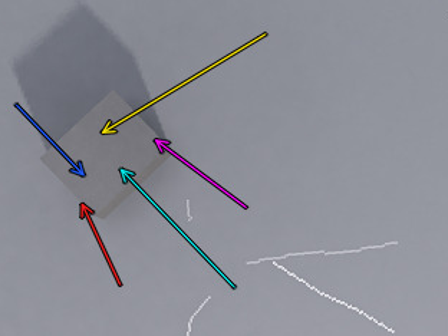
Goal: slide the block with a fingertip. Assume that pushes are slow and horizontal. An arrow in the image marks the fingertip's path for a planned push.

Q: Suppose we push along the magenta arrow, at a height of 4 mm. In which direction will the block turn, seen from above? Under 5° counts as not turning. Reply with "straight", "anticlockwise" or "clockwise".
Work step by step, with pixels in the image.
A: The push goes from [246, 207] to [156, 140].
In the image, it goes mostly left.
The center of mass is at [108, 156].
The push's line passes above the center of mass.
Pushing left, above the center of mass, turns it counterclockwise.
Answer: anticlockwise
